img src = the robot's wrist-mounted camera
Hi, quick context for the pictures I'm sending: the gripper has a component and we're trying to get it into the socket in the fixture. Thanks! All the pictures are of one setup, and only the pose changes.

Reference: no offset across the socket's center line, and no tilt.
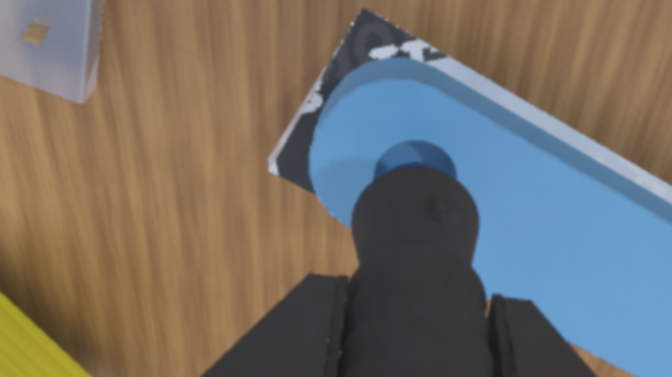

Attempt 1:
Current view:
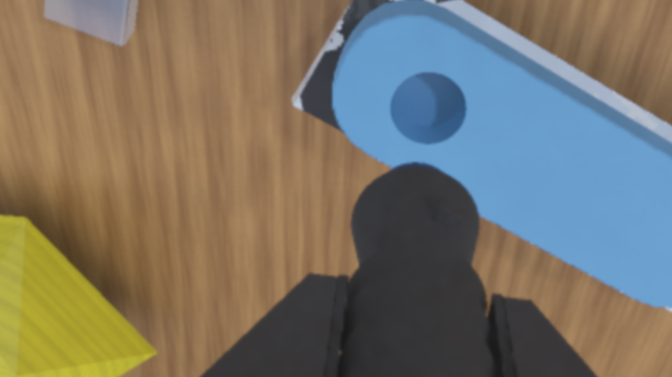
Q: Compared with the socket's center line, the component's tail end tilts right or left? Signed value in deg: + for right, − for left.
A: 0.0

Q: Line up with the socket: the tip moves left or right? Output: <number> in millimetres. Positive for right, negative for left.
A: 2.0

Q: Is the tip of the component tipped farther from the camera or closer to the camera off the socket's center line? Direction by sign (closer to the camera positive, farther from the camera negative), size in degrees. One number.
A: 0.0
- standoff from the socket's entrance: 23.2 mm

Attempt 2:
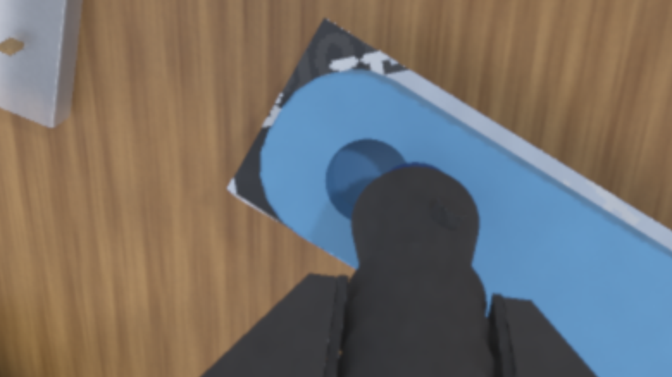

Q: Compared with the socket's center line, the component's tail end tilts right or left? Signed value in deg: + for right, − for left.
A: 3.4

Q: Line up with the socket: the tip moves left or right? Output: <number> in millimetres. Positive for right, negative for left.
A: -6.2

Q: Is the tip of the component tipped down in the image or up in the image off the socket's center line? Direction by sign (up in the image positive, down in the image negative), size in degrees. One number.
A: 14.9

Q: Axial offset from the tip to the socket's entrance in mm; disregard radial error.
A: Unclear from nearly end-on: about 0 to 11 mm. A look from the side would help.
